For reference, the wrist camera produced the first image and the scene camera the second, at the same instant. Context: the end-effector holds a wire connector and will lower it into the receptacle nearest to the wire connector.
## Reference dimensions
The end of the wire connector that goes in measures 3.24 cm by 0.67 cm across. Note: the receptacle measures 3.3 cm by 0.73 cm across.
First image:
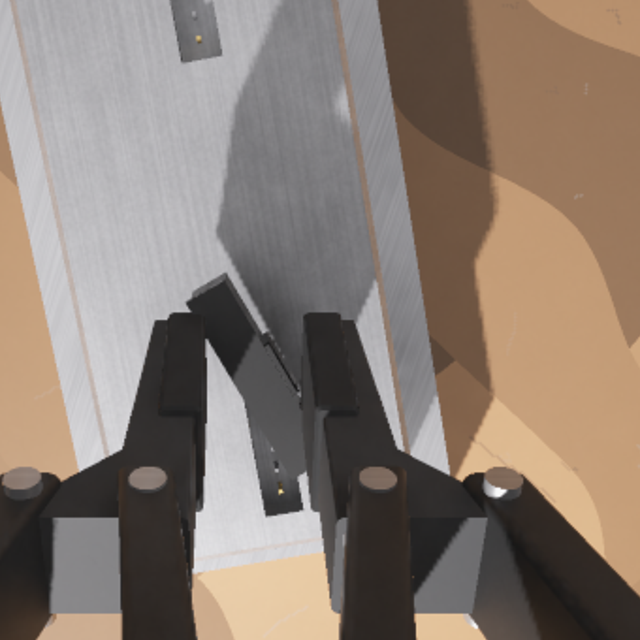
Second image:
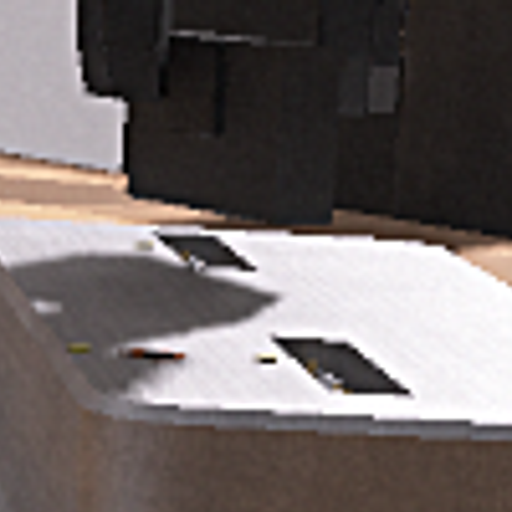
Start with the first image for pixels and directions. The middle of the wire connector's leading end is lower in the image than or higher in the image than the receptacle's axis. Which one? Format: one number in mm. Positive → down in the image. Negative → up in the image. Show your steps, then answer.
Leading end at (256, 359), receptacle at (269, 429)
Gap along the axis ≈ 5.6 mm
Pushed straight in, it lands at (255, 354)
Its miss has a component of 75.4 px up in the image
Scale that way ≈ 5.33 px/mm
Offset = 75.4 / 5.33 = 14.1 mm
So: -14.1
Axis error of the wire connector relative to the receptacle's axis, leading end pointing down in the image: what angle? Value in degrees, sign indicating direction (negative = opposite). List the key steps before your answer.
Leading end at (256, 359)
10 mm back along its center line: (257, 372)
If it were straight, that would be at (256, 370)
The difference has a component of 1.4 px down in the image
At about 5.87 px/mm, that's 1.4 / 5.87 = 0.2 mm
Its tail end leans asin(0.2 / 10) = 1° that way, so its leading end points up in the image
So: -1
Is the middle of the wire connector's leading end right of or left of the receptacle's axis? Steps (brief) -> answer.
Leading end at (256, 359), receptacle at (269, 429)
Gap along the axis ≈ 5.6 mm
Pushed straight in, it lands at (255, 354)
Its miss has a component of 13.8 px left
Scale that way ≈ 5.45 px/mm
Offset = 13.8 / 5.45 = 2.5 mm
So: Left
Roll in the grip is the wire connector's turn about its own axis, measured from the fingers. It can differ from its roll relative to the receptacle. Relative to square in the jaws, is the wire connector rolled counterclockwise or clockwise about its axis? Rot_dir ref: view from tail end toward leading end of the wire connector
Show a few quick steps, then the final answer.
Across its leading end, its midline runs from (239, 369) to (272, 350)
Square in the fingers, that would run from (237, 359) to (275, 359)
So it's rolled about 30° counterclockwise
So: Counterclockwise
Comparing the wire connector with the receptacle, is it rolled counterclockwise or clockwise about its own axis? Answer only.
Counterclockwise
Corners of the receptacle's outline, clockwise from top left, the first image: (233, 346), (273, 339), (303, 510), (265, 517)
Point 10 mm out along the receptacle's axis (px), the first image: (270, 444)
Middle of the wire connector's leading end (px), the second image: (225, 211)
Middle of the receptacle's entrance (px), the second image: (202, 250)
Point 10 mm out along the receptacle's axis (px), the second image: (209, 154)
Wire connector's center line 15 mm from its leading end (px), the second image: (233, 60)
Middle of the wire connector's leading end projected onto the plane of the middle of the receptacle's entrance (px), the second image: (221, 266)
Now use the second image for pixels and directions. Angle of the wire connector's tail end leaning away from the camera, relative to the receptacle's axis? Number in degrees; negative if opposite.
1
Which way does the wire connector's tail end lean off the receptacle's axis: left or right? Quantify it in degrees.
Left, 1 degree
